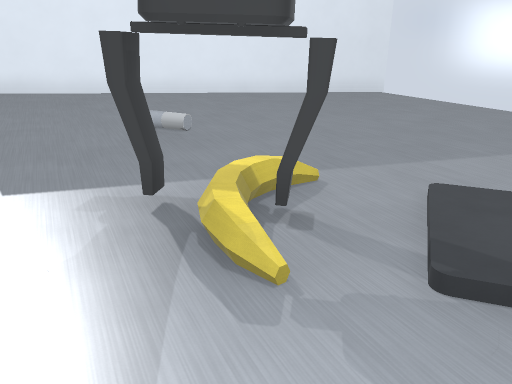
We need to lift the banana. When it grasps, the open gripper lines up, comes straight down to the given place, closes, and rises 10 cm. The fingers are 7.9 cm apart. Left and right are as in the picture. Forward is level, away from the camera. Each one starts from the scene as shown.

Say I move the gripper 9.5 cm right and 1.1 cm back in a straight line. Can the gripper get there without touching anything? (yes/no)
no

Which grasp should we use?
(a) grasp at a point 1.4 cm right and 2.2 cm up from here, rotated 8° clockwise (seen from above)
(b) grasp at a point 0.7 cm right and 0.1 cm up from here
(b)

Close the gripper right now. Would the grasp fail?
No

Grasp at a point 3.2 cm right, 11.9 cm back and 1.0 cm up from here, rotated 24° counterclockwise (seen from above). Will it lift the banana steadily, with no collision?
No.

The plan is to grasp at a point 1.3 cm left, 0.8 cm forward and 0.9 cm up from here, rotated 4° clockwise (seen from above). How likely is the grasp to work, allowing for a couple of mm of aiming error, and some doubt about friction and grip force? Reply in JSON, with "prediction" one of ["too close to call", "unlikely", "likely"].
{"prediction": "too close to call"}
